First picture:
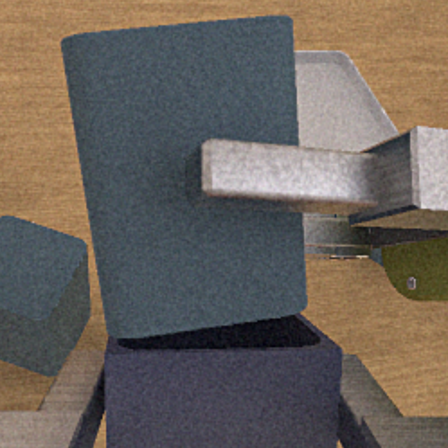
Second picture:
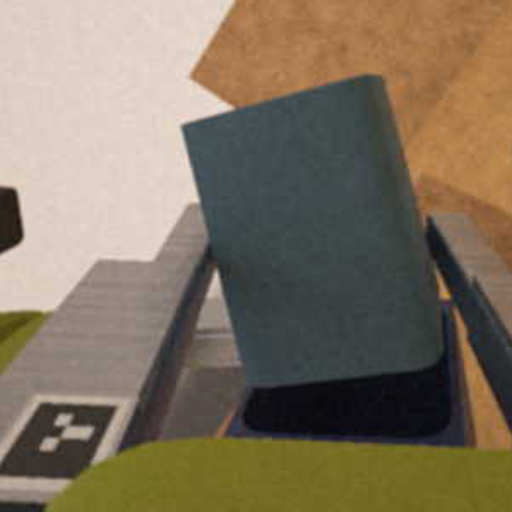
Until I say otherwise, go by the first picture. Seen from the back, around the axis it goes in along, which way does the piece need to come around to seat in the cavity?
Clockwise
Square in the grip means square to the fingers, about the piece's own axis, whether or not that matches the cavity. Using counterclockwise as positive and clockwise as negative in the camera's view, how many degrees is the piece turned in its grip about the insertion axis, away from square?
-14°
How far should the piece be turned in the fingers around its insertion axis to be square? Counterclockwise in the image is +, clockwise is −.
14°
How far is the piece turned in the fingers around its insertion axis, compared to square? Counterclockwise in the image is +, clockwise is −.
-14°
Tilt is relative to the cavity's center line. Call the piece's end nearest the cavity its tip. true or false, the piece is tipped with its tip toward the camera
false
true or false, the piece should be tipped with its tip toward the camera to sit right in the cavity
true
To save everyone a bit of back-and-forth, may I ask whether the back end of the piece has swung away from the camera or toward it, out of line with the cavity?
Toward
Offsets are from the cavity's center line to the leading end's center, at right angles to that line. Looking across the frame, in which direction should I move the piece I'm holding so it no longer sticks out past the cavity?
To the right.
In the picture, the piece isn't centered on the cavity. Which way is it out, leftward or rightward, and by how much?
Leftward, 4.0 mm
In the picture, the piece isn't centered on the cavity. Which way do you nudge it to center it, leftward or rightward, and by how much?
Rightward, 4.0 mm
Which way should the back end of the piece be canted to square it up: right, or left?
It should be canted right.
